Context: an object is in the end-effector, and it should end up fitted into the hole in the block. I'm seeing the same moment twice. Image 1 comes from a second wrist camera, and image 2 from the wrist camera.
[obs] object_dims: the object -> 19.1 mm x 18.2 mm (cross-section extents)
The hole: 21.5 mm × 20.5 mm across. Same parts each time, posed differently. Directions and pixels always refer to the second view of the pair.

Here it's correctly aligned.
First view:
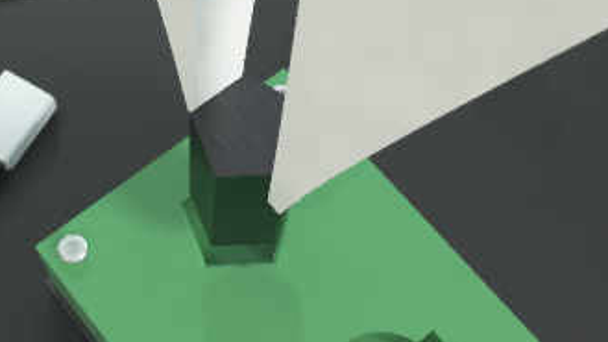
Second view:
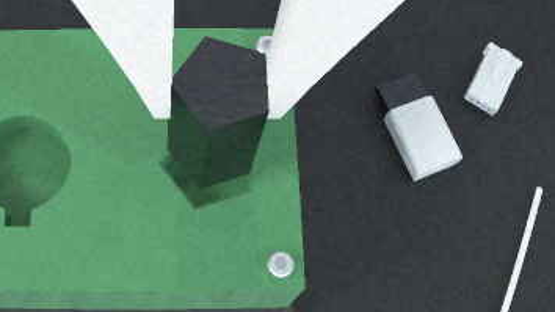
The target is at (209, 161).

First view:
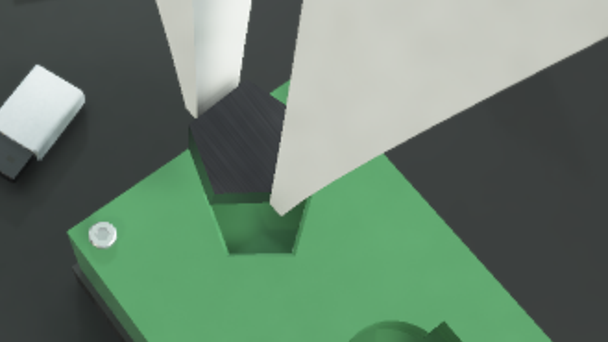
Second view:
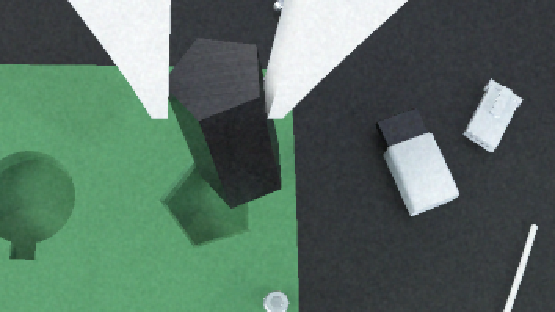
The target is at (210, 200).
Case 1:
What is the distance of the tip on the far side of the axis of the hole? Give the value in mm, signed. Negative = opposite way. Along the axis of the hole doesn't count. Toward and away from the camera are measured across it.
+3.6

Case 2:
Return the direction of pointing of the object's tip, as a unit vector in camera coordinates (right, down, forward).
[0.23, 0.52, 0.82]

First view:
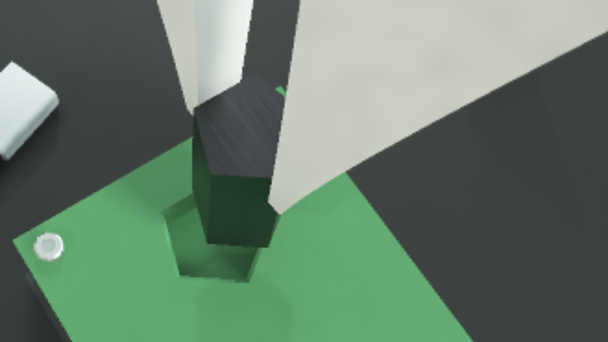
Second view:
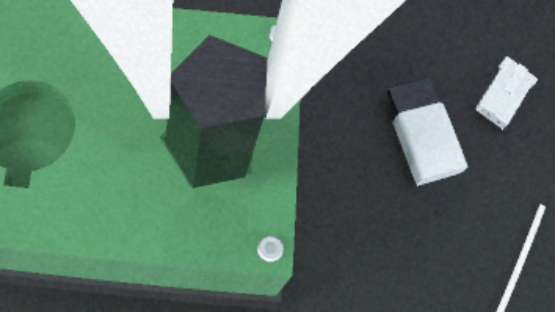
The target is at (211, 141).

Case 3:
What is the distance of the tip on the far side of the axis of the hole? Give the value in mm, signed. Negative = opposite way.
-5.2

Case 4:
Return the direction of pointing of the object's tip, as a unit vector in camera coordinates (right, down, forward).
[-0.01, 0.36, 0.93]

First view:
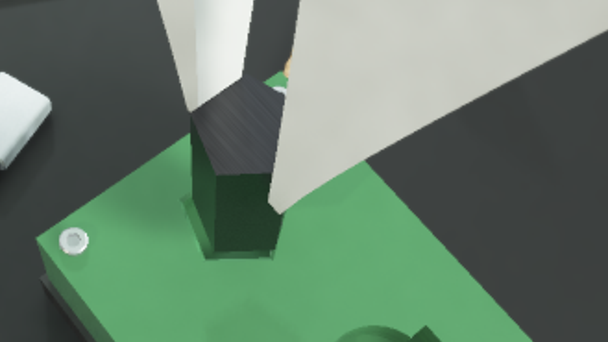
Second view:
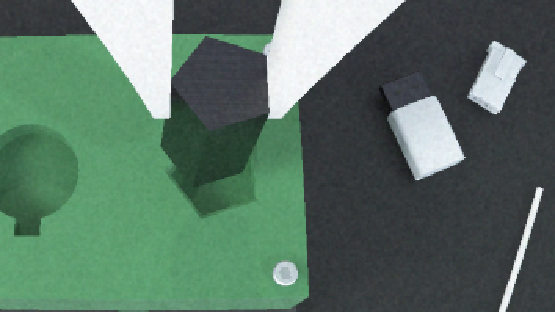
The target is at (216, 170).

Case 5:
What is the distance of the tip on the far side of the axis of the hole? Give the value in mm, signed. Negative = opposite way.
+1.4

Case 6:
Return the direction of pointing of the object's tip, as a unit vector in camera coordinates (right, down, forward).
[-0.05, 0.35, 0.94]

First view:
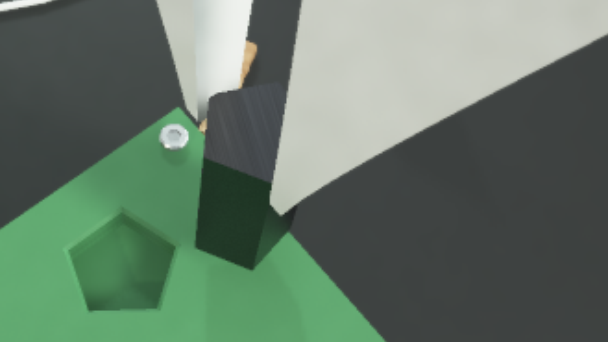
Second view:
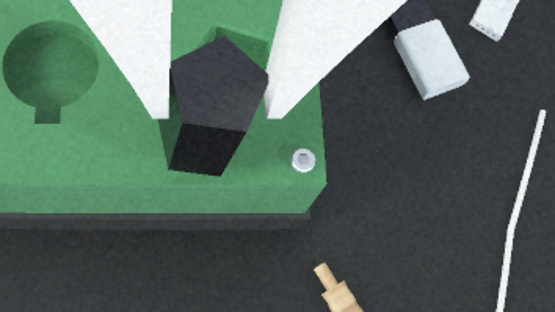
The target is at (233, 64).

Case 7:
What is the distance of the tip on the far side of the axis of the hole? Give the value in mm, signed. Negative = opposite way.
-23.2

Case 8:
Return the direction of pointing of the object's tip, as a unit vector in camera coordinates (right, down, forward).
[-0.07, 0.28, 0.96]
